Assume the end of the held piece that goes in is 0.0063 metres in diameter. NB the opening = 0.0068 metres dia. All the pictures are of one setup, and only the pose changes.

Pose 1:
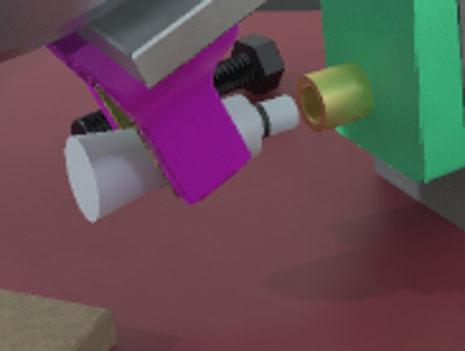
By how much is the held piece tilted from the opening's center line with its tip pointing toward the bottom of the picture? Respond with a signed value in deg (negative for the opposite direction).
0

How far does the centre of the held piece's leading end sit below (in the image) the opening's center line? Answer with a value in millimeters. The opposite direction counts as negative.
0.0

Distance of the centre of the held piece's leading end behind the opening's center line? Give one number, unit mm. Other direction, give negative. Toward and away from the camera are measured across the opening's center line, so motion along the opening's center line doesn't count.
0.1

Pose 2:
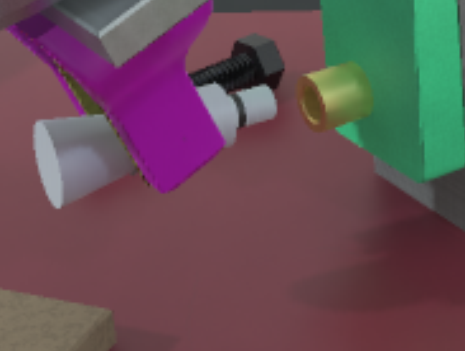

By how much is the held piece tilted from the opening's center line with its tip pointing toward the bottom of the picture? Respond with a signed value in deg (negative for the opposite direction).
2

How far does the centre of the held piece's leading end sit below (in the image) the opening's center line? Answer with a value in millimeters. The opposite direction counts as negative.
-2.9

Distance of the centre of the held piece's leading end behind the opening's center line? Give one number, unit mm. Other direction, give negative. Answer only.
-5.3

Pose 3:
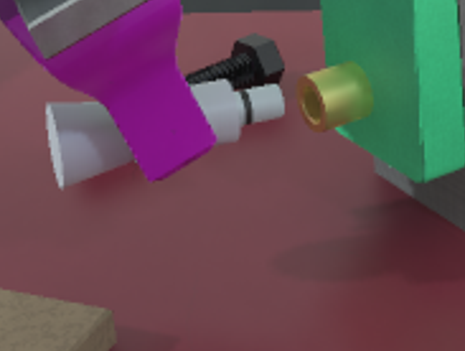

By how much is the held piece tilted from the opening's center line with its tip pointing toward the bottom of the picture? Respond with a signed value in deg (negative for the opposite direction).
6

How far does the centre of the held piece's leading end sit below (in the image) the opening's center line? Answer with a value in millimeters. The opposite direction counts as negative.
-2.5

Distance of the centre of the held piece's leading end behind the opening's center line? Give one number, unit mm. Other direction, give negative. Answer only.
-1.5

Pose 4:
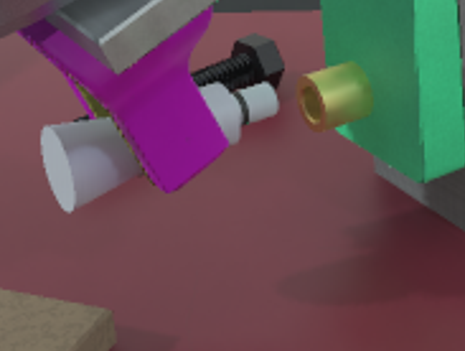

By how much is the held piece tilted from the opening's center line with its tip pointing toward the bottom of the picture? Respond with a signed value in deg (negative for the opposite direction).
-1

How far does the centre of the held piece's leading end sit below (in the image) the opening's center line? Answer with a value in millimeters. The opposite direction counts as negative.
-3.3

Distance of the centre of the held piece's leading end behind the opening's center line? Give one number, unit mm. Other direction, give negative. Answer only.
-1.6

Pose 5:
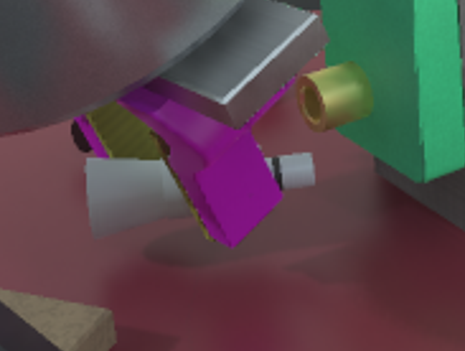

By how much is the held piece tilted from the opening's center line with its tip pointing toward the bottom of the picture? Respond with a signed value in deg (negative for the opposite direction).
11

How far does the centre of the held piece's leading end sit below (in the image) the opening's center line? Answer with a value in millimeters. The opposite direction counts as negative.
11.4

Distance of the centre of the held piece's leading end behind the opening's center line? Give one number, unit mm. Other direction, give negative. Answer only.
5.1
